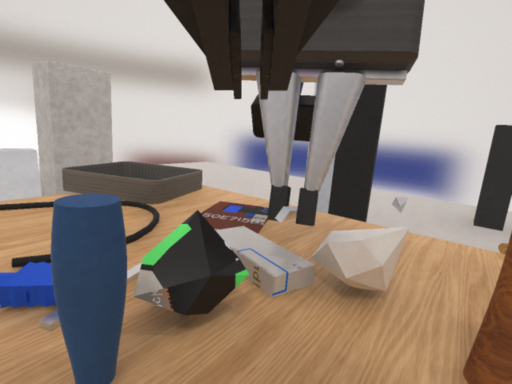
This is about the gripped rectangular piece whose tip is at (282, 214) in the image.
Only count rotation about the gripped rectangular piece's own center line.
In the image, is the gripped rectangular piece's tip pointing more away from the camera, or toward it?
Toward
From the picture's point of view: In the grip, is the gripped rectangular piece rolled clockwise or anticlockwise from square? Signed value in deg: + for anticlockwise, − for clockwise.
-29.1
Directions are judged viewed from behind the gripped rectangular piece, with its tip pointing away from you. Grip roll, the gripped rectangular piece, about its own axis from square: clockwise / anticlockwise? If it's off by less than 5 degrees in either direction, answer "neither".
Anticlockwise
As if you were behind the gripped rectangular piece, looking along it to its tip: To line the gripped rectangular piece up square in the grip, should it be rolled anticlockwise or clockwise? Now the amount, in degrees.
Clockwise, 29.1 degrees
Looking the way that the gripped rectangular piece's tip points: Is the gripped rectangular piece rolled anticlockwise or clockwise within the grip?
Anticlockwise
